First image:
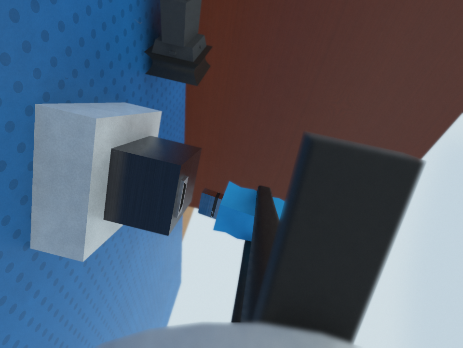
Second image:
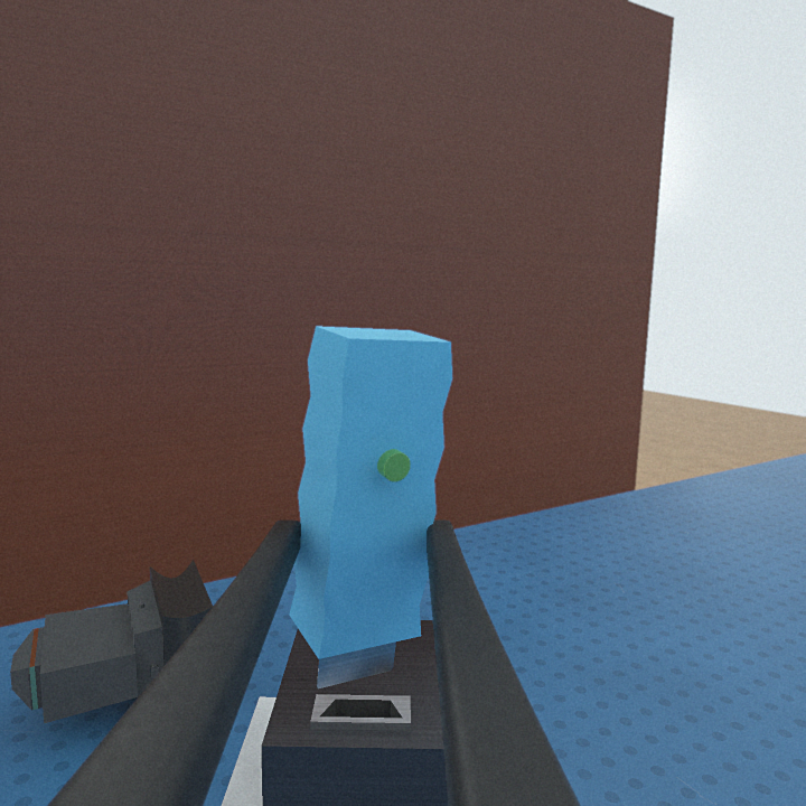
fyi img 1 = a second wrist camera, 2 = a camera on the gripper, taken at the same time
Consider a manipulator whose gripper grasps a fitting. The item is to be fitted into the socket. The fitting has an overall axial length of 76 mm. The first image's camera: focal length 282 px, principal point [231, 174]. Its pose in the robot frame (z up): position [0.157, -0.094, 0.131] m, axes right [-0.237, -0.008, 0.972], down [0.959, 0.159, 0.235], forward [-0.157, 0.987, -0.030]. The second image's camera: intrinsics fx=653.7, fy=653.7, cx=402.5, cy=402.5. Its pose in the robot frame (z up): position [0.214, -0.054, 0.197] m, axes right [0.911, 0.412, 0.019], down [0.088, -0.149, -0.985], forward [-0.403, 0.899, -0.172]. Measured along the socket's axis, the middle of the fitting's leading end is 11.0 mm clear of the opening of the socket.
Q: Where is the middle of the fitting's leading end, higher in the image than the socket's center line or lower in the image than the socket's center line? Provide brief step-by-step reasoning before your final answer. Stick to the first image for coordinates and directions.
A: Tip at [201, 199], socket at [182, 196]
Gap along the axis ≈ 11.0 mm
Pushed straight in, it lands at [182, 194]
Its miss has a component of 2.3 px up in the image
Scale that way ≈ 1.79 px/mm
Offset = 2.3 / 1.79 = 1.3 mm
So: Higher
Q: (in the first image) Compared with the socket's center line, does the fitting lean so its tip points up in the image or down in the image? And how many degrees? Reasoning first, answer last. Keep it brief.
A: Tip at [201, 199]
20 mm back along its center line: [235, 211]
If it were straight, that would be at [236, 207]
The difference has a component of 3.4 px down in the image
At about 1.82 px/mm, that's 3.4 / 1.82 = 1.9 mm
Its back end leans asin(1.9 / 20) = 5° that way, so its tip points up in the image
So: Up, 5°
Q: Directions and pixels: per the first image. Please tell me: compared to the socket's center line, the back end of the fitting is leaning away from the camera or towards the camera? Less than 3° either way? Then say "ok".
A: ok
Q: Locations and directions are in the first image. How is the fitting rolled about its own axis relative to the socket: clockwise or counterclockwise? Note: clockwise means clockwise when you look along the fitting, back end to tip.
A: Counterclockwise
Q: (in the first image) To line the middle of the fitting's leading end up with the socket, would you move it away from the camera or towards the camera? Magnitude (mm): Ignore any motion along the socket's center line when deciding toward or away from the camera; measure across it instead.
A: Away, 3.7 mm
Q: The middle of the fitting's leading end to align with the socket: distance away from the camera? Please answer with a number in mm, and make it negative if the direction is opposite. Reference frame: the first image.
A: +3.7
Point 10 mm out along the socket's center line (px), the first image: [199, 201]
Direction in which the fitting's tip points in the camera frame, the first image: [-0.94, -0.32, 0.05]
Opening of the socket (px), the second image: [362, 708]
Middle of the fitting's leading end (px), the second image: [350, 671]
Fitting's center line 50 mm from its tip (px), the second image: [370, 457]
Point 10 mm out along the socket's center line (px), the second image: [362, 668]
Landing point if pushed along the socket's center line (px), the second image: [349, 716]
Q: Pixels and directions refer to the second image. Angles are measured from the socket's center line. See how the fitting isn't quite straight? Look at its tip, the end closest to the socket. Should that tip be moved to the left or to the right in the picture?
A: Right
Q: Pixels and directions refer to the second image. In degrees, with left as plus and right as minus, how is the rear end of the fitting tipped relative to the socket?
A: -5°
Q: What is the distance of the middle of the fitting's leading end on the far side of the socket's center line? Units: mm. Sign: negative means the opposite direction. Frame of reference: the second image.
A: -2.8
